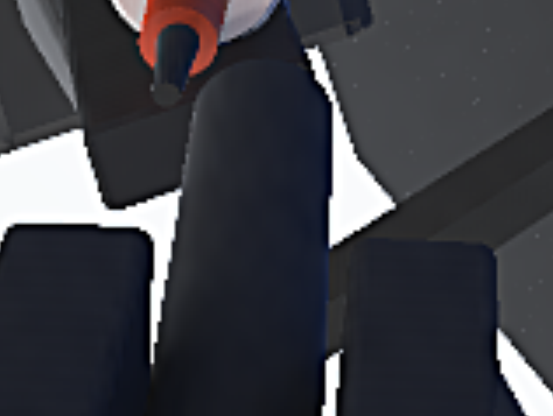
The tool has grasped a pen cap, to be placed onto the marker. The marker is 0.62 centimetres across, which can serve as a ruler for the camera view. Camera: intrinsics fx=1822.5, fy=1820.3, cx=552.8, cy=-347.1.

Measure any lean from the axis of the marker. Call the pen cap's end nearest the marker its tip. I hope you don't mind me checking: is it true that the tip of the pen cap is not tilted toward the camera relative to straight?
No

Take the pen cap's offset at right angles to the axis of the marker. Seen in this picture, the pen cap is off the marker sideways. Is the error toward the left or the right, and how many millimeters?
Toward the right, 7 mm

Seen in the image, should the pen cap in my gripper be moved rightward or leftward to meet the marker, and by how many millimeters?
Leftward, 7 mm

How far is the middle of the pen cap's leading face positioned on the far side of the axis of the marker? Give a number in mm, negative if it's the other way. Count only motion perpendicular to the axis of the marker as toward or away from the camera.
-1

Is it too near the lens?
Yes

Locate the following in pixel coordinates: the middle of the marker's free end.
[166, 94]

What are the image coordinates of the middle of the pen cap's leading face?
[263, 117]

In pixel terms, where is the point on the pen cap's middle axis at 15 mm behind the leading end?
[249, 260]

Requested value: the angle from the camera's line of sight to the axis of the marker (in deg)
31 deg

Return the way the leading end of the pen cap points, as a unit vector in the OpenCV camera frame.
[-0.09, -0.32, 0.94]

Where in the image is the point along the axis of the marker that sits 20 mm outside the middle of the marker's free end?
[124, 275]

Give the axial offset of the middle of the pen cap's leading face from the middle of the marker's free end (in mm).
3 mm

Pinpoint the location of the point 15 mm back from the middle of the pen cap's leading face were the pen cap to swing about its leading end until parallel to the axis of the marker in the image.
[246, 252]

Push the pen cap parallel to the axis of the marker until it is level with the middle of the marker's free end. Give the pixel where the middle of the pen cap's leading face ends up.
[267, 90]
